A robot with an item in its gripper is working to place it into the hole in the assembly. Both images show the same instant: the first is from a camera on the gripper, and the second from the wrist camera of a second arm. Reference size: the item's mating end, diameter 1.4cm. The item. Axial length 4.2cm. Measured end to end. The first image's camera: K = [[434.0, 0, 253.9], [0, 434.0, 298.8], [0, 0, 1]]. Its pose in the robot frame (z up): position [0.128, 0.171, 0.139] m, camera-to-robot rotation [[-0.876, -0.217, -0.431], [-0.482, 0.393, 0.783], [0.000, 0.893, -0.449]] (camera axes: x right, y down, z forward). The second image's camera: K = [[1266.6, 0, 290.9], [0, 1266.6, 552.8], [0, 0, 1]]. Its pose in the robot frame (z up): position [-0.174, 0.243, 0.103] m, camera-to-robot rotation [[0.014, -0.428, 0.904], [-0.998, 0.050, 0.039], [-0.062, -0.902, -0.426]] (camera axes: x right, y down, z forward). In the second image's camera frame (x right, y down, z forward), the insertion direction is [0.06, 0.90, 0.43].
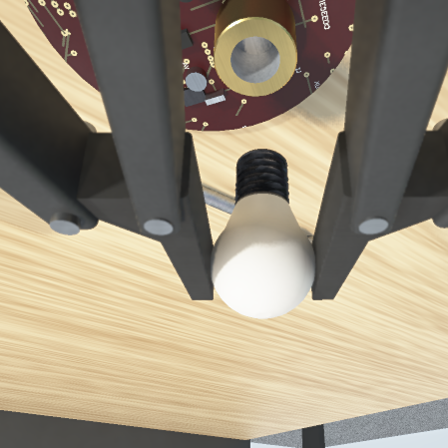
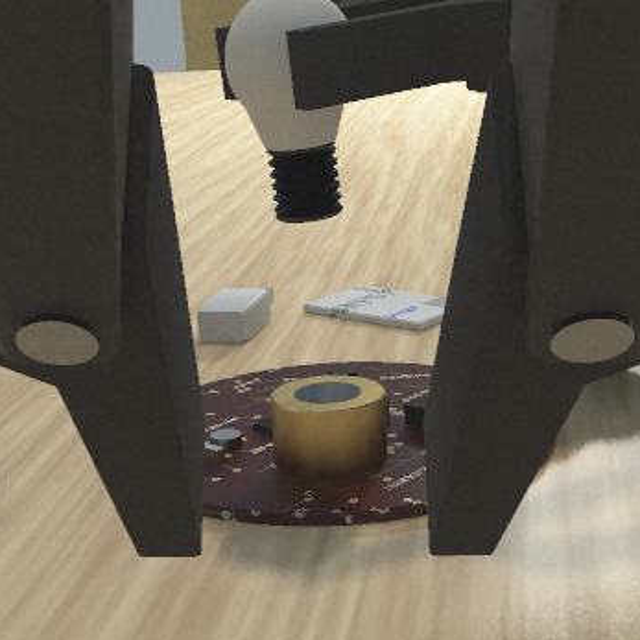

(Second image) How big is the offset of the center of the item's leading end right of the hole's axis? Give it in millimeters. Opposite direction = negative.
-2

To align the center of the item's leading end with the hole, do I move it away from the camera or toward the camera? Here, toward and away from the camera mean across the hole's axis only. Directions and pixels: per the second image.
away

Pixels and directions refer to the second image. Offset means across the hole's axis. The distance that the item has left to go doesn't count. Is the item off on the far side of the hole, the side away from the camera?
No

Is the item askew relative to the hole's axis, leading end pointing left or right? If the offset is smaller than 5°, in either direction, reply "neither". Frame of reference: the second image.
neither

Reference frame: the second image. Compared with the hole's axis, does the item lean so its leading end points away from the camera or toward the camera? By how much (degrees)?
away, 2°

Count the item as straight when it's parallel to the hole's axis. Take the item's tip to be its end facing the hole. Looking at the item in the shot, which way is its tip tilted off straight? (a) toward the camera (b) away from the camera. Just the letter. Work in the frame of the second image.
b
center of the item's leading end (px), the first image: [261, 165]
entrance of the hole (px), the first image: [255, 61]
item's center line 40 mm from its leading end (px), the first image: [263, 306]
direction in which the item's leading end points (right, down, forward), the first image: [0.00, -0.92, 0.38]
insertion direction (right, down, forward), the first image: [0.00, -0.89, 0.45]
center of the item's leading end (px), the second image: [309, 214]
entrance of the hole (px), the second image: [327, 392]
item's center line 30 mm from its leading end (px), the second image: [290, 56]
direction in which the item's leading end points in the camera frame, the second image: [0.13, 0.88, 0.46]
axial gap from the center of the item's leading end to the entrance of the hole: 38 mm
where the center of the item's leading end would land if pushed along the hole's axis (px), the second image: [319, 397]
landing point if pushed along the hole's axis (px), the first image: [260, 70]

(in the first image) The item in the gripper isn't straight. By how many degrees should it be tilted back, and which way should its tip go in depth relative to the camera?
4°, tip away from the camera

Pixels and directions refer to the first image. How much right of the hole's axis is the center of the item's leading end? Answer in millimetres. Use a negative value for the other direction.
2
